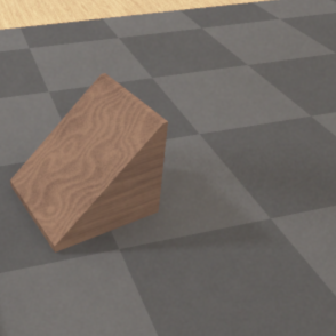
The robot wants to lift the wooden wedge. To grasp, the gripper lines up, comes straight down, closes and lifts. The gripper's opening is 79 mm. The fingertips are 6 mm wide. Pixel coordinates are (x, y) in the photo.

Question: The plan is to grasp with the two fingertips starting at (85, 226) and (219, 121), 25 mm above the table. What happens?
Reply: It slips out as the fingers close.
